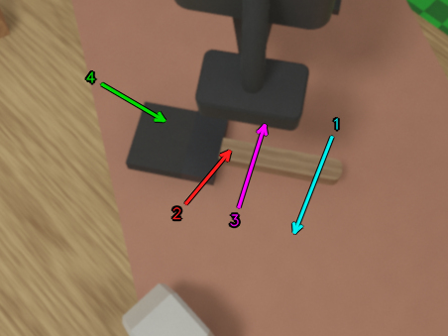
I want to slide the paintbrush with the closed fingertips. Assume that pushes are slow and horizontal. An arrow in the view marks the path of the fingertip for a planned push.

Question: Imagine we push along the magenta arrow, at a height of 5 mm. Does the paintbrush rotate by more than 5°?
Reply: Yes.
